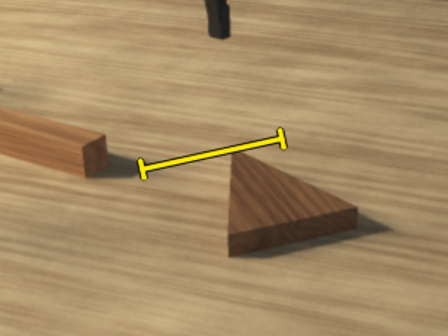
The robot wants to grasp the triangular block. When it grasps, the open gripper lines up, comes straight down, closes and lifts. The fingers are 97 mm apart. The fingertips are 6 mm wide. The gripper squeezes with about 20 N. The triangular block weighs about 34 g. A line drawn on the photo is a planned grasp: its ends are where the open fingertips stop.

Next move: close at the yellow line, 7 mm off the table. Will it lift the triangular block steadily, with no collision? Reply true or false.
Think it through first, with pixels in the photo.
Open fingertips: [142, 169] and [281, 138]
Way in: clear.
Between the pads: nothing. They close 7 mm to the side of it.
Answer: false
